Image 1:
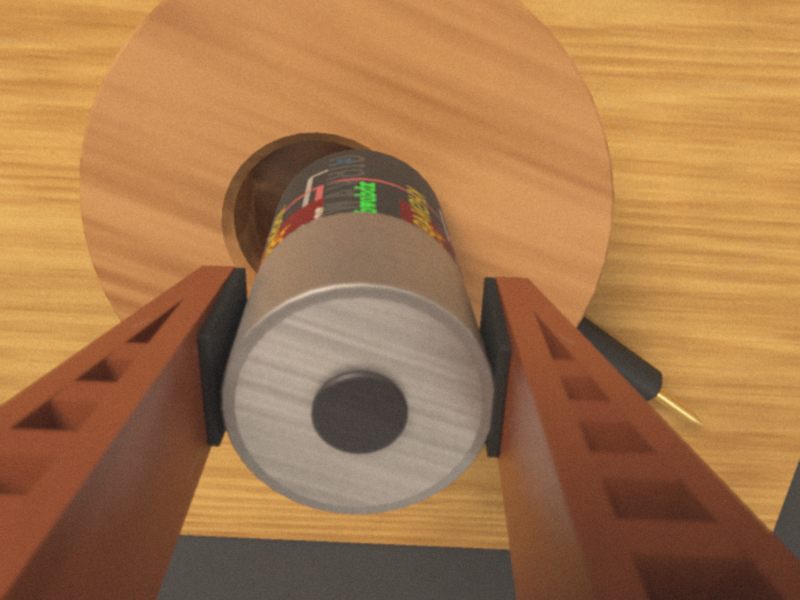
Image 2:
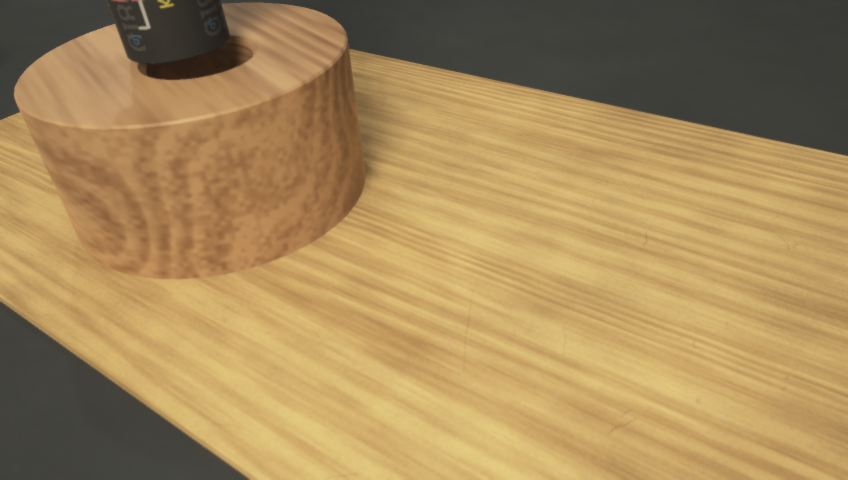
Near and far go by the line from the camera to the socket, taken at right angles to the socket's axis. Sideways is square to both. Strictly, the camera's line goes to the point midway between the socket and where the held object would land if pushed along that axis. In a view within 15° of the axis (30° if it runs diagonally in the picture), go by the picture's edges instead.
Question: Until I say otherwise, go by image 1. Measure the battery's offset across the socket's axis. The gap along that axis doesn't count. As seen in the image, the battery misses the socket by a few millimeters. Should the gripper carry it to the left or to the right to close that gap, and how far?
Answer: To the left, 8.0 mm
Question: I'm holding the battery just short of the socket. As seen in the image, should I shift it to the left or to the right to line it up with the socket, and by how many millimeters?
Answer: To the left, 8.0 mm
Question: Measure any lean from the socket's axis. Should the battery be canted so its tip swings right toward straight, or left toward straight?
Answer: Right
